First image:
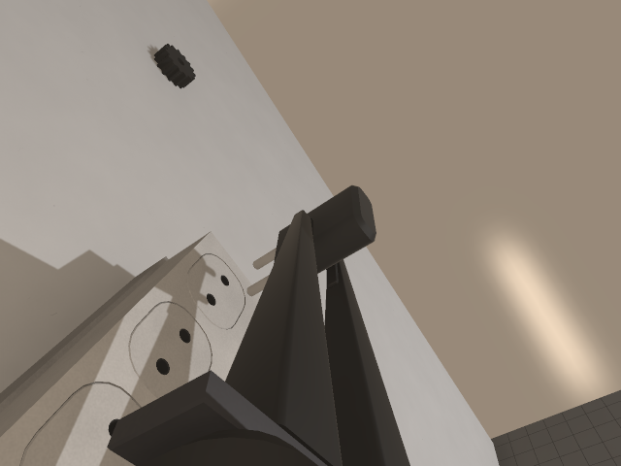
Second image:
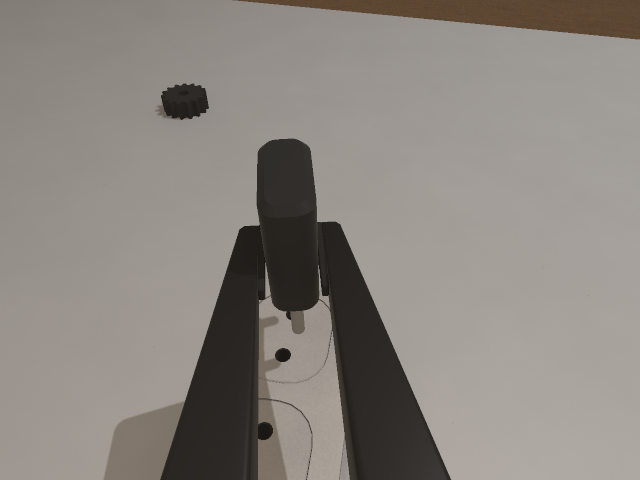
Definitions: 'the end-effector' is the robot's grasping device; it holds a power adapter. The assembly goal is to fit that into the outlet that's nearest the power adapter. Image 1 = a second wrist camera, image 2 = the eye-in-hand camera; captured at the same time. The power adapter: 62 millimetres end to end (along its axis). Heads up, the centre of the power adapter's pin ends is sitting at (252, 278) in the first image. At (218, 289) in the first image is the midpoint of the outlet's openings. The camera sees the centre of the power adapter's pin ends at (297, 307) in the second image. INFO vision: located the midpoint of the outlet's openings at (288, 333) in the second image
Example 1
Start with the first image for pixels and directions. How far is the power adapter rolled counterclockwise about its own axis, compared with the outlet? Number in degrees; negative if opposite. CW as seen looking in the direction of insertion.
+14
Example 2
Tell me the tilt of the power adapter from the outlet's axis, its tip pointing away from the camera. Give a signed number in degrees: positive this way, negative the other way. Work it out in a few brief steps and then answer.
If it were straight, the power adapter would be seen about 63° from end-on
It's seen about 60° from end-on
Its rear end leans 63 - 60 = 3° towards the camera, so its tip points away from the camera
Answer: +3
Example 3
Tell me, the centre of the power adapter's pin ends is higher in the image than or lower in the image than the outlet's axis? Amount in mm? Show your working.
Tip at (252, 278), outlet at (218, 289)
Gap along the axis ≈ 17.5 mm
Pushed straight in, it lands at (223, 296)
Its miss has a component of 8.3 px down in the image
Scale that way ≈ 2.14 px/mm
Offset = 8.3 / 2.14 = 3.9 mm
Answer: Lower, 3.9 mm
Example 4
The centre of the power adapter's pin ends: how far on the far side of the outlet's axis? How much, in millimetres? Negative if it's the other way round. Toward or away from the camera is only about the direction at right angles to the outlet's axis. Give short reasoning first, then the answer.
The first image: tip at (252, 278), outlet at (218, 289)
The second image: tip at (297, 307), outlet at (288, 333)
Let g be the gap along the axis, d the offset away from the first image's camera, and s the offset downward in the first image
s ≈ 3.9 mm
In the first image it looks 15.4 mm out along the axis: 0.85 g + 0.53 d - 0.01 s = 15.4
In the second image it looks 3.9 mm across the axis (right is positive): 0.49 d + 0.87 s = 3.9
Solving: g = 17.5 mm, d = 1.0 mm
Answer: +1.0
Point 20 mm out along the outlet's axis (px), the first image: (251, 269)
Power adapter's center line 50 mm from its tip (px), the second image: (287, 203)
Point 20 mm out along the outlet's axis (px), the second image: (285, 301)
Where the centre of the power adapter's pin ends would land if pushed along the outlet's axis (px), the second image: (298, 334)
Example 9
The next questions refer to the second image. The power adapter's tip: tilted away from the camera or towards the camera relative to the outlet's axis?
Away
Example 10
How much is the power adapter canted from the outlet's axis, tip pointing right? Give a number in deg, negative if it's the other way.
+1
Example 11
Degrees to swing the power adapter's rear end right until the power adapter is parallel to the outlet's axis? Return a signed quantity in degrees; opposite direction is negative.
+1
